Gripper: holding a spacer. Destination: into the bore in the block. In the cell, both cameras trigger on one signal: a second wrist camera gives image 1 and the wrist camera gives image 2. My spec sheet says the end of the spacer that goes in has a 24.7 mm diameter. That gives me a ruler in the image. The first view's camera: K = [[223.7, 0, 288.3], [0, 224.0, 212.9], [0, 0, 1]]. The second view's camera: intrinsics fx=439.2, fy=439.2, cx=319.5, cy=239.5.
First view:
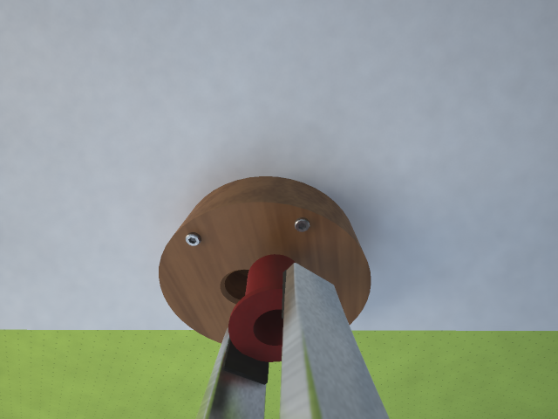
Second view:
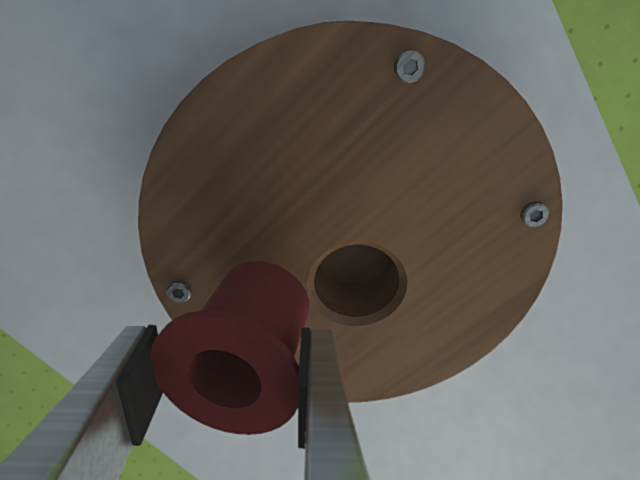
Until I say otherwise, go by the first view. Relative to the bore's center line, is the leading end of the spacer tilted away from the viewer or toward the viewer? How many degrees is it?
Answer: Away, 10.1°
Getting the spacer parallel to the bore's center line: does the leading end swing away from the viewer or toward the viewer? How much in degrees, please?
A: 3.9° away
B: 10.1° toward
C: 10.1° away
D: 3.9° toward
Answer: B
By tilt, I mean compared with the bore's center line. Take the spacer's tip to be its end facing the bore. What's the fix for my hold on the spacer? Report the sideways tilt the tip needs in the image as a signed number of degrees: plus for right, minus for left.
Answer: 3.7°
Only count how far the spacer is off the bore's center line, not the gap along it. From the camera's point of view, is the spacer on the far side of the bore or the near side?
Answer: The near side
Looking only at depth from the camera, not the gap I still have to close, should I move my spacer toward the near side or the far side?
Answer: Toward the far side.
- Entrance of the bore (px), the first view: [246, 289]
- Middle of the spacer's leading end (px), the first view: [274, 277]
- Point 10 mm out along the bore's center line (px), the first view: [243, 304]
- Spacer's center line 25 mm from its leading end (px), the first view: [276, 319]
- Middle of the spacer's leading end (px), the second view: [264, 301]
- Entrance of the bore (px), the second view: [357, 286]
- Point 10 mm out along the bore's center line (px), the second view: [359, 306]
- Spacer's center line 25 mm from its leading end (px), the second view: [230, 367]
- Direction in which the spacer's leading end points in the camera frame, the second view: [0.19, -0.46, 0.87]
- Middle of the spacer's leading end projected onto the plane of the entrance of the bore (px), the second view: [268, 280]
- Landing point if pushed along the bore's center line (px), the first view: [275, 262]
